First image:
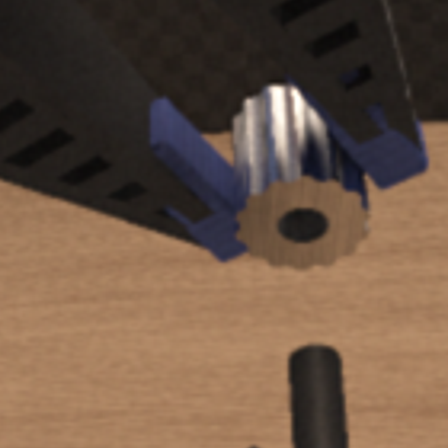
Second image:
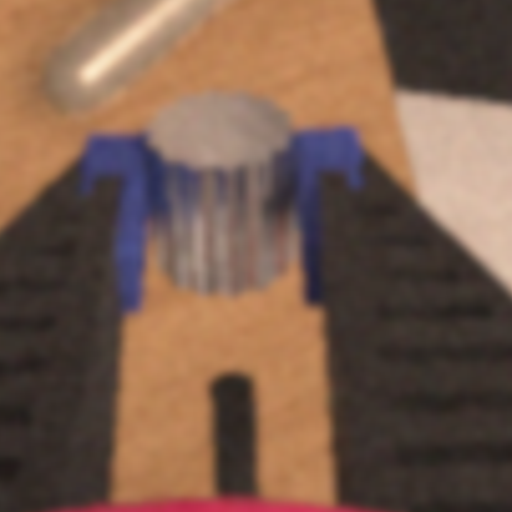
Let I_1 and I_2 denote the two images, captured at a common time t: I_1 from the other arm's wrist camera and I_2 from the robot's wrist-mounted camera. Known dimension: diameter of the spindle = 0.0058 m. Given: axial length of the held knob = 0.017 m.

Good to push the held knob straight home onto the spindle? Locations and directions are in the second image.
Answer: Yes. It's lined up and straight, so guide it straight on.
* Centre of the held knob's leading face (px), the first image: [303, 225]
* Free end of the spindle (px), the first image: [314, 360]
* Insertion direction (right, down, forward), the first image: [-0.04, 0.85, -0.53]
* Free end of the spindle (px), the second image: [232, 386]
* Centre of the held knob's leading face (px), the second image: [225, 253]
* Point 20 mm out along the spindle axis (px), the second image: [226, 254]
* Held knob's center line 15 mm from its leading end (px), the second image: [221, 142]
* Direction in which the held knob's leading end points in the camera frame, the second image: [0.01, 0.86, 0.52]
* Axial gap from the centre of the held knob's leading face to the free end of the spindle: 20.1 mm
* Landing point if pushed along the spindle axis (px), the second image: [231, 386]
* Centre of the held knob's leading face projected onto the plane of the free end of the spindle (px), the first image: [314, 361]
